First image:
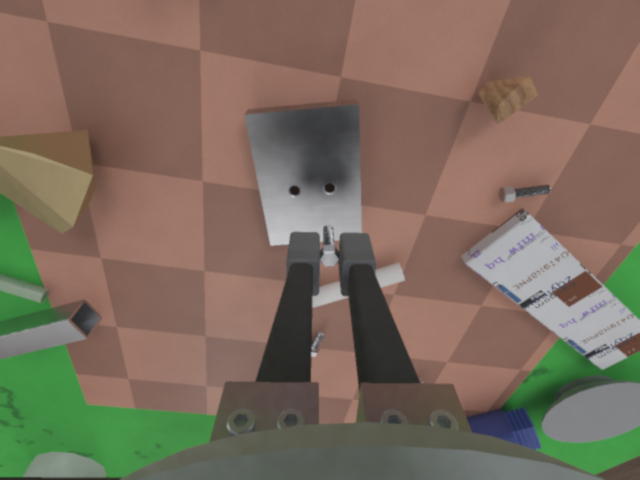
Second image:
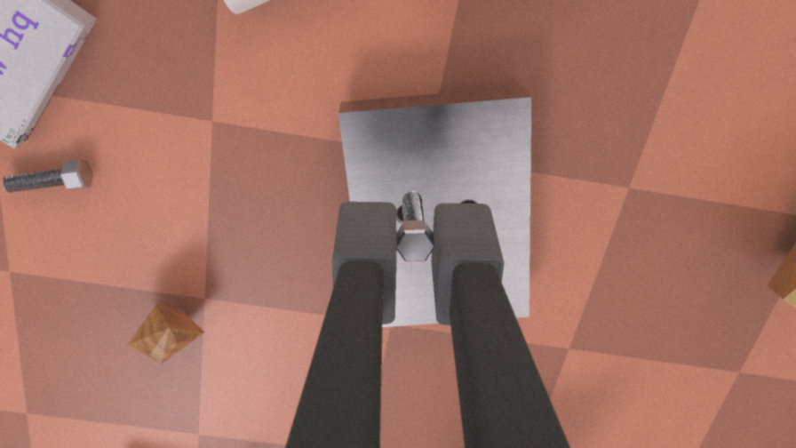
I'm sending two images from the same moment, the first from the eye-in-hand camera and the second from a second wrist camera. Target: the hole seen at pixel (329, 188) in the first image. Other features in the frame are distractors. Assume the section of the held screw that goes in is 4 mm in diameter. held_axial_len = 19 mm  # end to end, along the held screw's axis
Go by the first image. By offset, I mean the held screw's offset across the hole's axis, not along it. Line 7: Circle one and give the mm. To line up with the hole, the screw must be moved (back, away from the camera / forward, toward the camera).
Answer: Forward, toward the camera, 10 mm

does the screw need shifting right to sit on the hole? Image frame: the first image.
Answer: yes

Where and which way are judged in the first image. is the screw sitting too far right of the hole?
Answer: no

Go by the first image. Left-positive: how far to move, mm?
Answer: -2 mm
